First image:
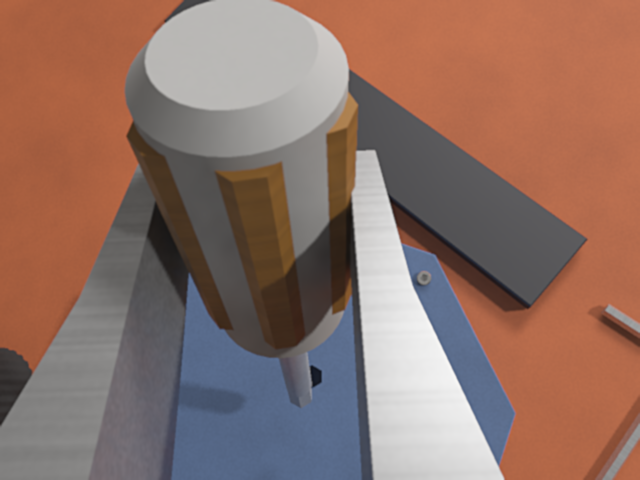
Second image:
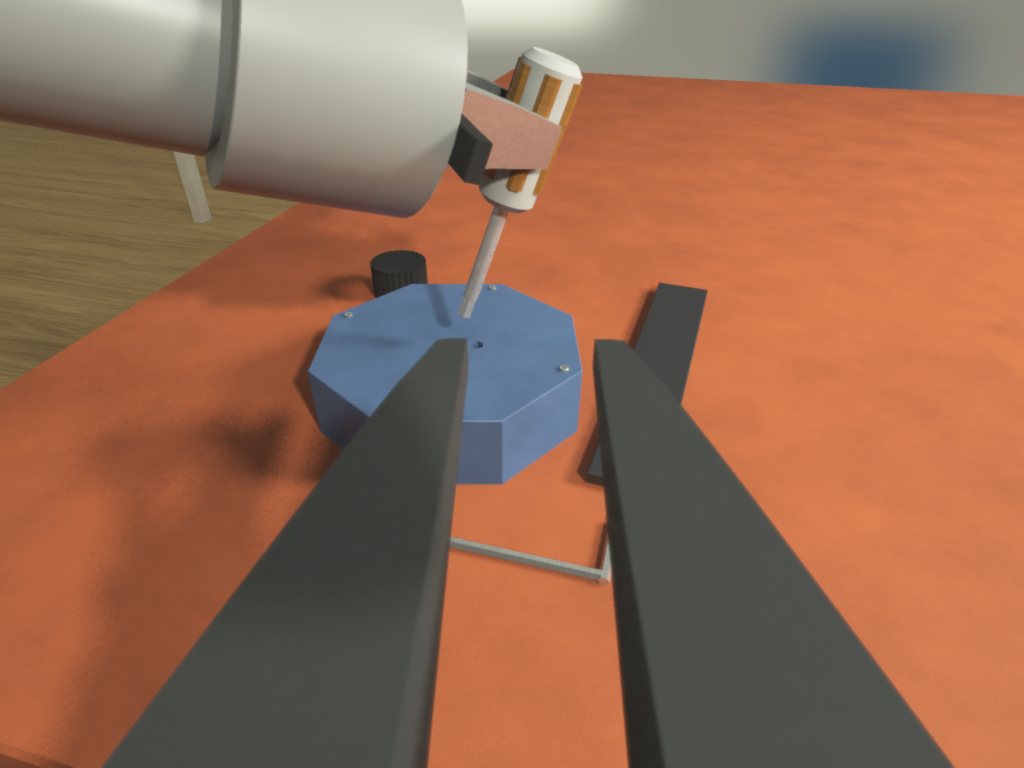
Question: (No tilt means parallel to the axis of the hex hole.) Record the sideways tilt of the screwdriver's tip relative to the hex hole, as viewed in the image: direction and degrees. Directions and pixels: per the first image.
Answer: Left, 7°
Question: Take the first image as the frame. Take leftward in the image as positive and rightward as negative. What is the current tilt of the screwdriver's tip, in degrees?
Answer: 7°
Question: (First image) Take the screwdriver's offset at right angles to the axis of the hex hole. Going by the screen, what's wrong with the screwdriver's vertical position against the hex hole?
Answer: It's low
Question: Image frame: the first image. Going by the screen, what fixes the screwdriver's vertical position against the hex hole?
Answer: Bring it higher
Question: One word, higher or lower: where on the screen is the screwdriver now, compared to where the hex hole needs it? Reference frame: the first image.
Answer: lower
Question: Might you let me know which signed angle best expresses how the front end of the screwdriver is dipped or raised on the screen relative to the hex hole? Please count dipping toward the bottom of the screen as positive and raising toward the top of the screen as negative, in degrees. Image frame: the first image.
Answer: +18°
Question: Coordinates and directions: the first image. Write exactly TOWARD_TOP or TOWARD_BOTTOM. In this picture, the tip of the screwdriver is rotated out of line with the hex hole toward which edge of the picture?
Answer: TOWARD_BOTTOM
